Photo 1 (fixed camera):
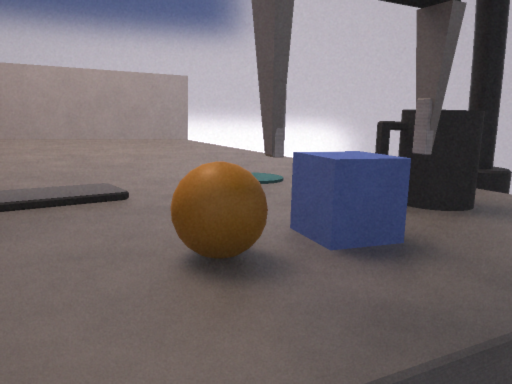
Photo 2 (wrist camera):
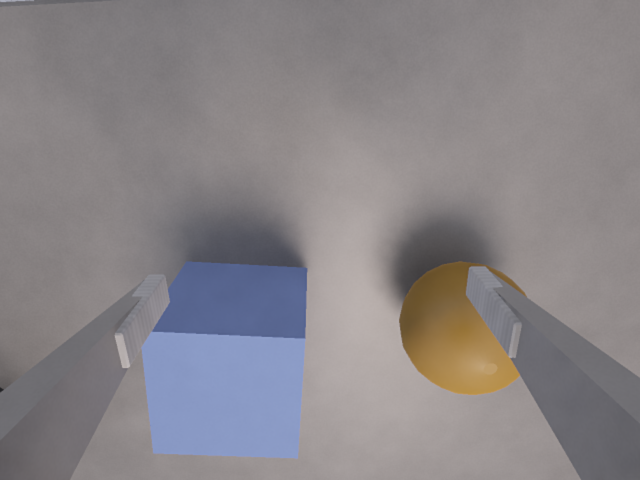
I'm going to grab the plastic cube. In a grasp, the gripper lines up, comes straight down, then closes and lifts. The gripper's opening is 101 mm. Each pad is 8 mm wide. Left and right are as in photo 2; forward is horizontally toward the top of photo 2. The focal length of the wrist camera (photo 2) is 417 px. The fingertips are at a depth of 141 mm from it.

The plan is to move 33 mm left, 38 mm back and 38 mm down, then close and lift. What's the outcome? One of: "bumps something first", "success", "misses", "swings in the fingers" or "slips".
success

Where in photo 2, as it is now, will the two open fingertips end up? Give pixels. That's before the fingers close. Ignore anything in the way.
(132, 323) and (354, 317)
